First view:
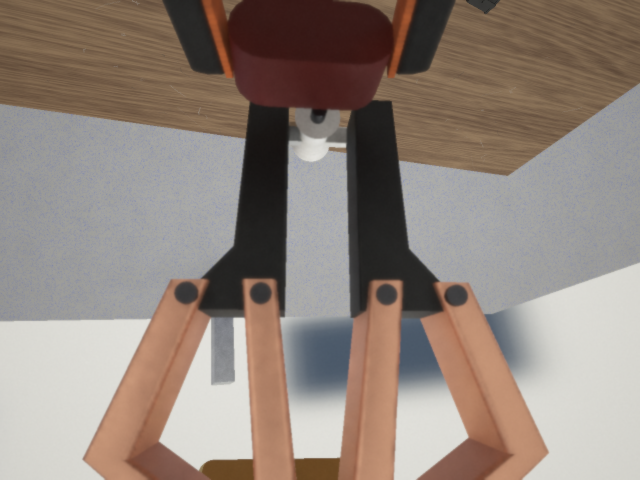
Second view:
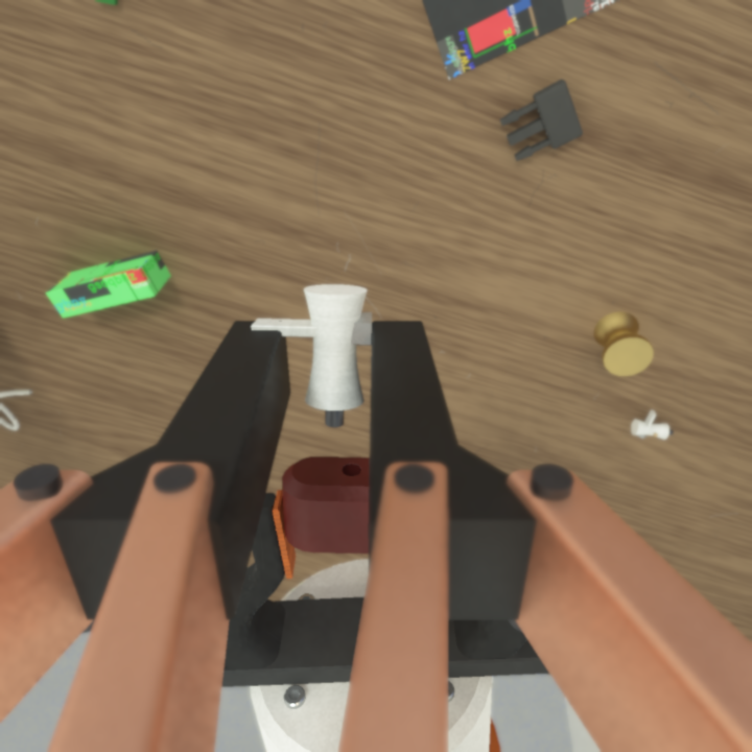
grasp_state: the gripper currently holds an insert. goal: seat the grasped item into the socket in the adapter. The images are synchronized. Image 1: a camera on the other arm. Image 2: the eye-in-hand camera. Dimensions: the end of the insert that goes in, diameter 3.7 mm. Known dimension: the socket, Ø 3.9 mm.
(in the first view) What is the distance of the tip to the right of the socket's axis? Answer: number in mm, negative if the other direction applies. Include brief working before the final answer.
Tip at [319, 109], socket at [308, 84]
Gap along the axis ≈ 10.3 mm
Pushed straight in, it lands at [324, 81]
Its miss has a component of 15.3 px right
Scale that way ≈ 4.74 px/mm
Offset = 15.3 / 4.74 = 3.2 mm
Answer: 3.2

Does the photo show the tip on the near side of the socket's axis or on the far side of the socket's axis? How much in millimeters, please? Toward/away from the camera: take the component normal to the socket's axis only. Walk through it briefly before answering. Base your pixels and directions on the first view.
The first view: tip at [319, 109], socket at [308, 84]
The second view: tip at [334, 424], socket at [351, 469]
Let g be the gap along the axis, d the offset away from the first view's camera, and s the offset to the right in the first view
s ≈ 3.2 mm
In the first view it looks 5.0 mm out along the axis: 0.59 g - 0.8 d + 0.02 s = 5.0
In the second view it looks 8.7 mm out along the axis: 0.78 g + 0.62 d - 0.07 s = 8.7
Solving: g = 10.3 mm, d = 1.4 mm
Answer: far side, 1.4 mm

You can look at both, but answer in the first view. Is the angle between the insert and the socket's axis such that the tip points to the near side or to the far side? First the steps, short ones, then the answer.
Tip at [319, 109]
20 mm back along its center line: [312, 136]
If it were straight, that would be at [312, 149]
The difference has a component of 12.6 px to the far side
At about 3.17 px/mm, that's 12.6 / 3.17 = 4.0 mm
Its back end leans asin(4.0 / 20) = 12° that way, so its tip points to the near side
Answer: near side

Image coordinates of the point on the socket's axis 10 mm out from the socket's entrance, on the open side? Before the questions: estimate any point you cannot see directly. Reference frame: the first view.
[305, 111]

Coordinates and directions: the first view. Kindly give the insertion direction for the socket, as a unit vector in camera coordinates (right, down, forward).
[0.10, -0.28, -0.95]

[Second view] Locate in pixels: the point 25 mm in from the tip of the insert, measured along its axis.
[335, 295]

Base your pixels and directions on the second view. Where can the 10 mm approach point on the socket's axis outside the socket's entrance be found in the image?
[352, 428]

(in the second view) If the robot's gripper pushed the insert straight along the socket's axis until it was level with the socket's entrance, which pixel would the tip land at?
[334, 465]
